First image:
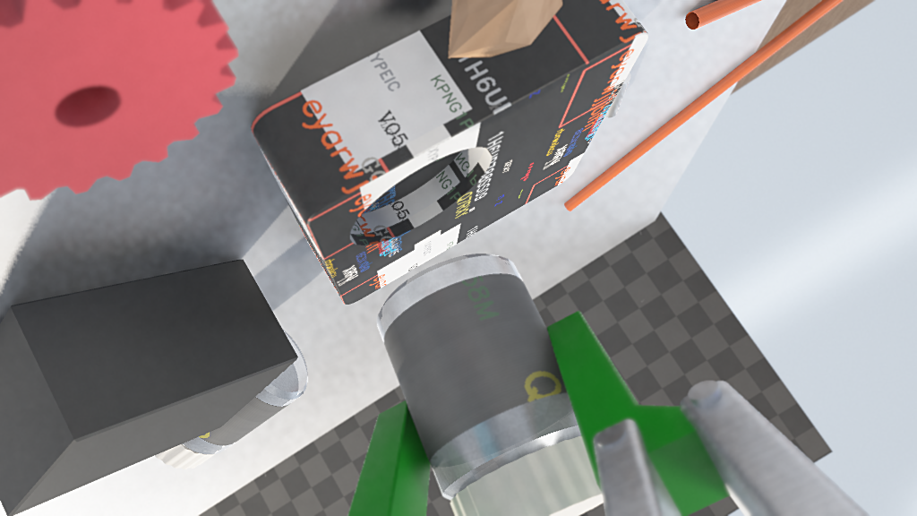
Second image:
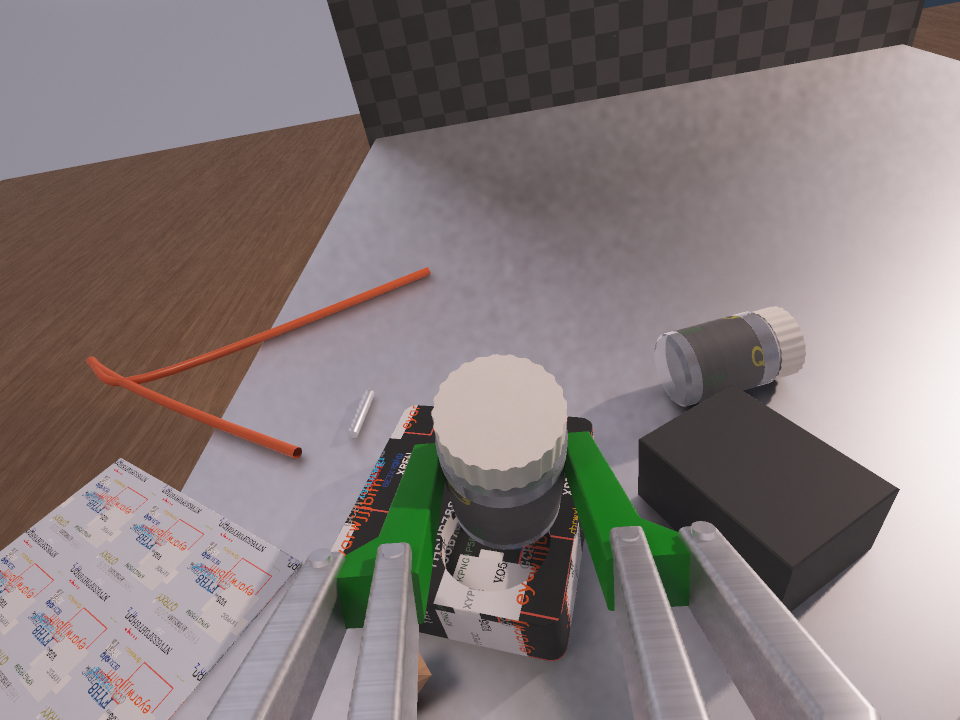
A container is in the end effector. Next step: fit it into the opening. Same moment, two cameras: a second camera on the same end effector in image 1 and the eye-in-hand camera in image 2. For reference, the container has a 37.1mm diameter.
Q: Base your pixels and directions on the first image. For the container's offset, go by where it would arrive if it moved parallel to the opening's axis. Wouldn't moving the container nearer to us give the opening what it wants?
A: Yes
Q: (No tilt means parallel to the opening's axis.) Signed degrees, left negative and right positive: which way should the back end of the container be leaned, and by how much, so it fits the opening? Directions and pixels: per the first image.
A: +7°
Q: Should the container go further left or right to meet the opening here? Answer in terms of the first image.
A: right
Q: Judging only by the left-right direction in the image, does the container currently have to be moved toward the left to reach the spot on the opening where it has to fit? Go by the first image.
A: No
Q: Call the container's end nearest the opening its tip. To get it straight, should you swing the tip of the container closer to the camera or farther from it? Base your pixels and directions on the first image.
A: closer
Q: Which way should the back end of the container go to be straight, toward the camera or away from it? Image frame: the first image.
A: Away from the camera, by 14°.
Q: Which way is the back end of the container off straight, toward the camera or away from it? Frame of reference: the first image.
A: Toward the camera, by 14°.
